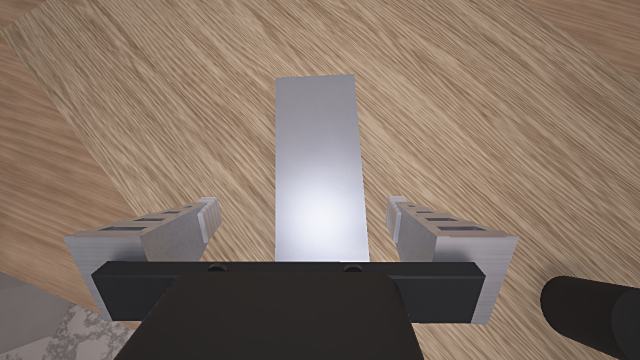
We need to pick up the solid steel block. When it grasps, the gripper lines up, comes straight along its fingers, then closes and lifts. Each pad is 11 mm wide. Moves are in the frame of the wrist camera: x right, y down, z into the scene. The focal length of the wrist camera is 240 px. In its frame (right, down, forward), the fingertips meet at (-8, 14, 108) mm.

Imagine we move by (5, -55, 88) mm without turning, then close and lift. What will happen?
It swings in the fingers, since they grip too far from its center of mass.

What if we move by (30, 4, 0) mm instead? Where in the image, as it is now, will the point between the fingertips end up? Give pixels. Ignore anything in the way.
(369, 219)

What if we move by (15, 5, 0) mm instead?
(335, 221)

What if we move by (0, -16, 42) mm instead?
(307, 176)

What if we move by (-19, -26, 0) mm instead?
(260, 152)
